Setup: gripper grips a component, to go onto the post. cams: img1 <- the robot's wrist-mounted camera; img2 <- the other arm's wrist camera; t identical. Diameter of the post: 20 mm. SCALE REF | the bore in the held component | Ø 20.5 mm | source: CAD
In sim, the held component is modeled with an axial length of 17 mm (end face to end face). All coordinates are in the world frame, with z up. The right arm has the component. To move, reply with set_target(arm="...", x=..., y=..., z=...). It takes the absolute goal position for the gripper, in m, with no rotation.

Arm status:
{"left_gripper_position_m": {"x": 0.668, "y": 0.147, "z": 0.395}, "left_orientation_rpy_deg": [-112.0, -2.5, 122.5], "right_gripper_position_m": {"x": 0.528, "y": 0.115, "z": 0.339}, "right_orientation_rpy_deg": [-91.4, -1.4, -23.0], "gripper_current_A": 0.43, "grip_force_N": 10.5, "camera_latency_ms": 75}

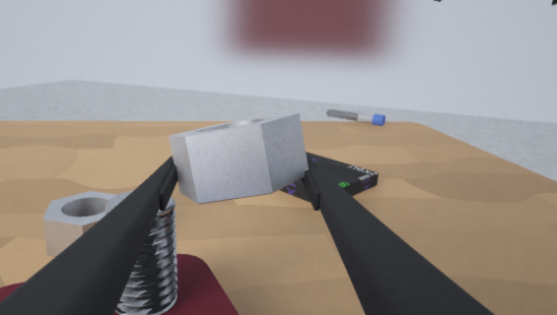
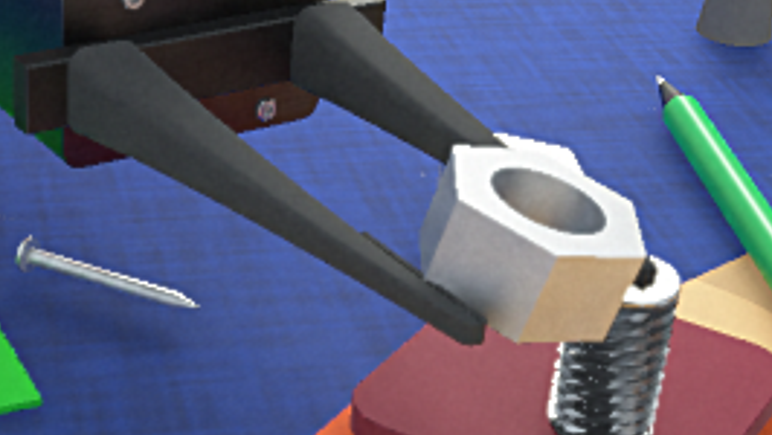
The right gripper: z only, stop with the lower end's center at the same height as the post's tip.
set_target(arm="right", x=0.528, y=0.115, z=0.333)
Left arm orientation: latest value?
[-112.0, -2.5, 122.5]
